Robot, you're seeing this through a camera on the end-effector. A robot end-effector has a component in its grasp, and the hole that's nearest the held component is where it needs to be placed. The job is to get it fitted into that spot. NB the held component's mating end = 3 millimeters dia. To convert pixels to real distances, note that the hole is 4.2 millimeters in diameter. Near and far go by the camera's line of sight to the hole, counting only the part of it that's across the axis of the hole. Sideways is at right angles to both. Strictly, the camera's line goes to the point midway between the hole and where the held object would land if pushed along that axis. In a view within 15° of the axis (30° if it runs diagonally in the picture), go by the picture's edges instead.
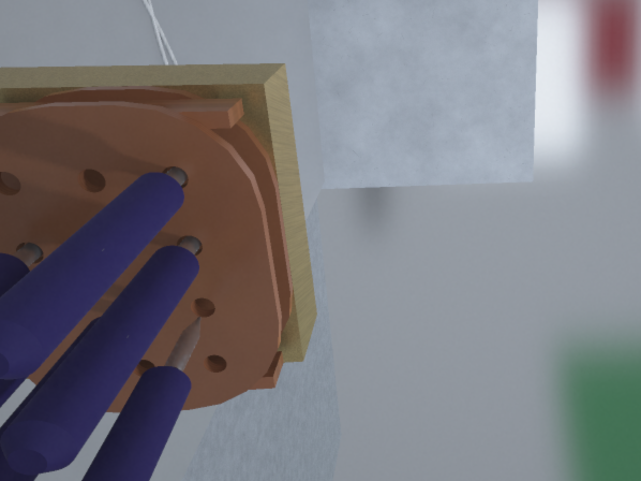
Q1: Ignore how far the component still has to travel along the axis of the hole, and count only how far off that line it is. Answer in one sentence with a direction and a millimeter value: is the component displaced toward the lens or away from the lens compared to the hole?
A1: It is displaced 0.6 mm away from the lens.
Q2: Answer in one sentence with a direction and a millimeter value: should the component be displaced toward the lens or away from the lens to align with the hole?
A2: It should be displaced 0.6 mm toward the lens.
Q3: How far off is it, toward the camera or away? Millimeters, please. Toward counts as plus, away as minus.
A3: -0.6 mm
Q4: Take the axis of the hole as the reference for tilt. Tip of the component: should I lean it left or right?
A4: Right.
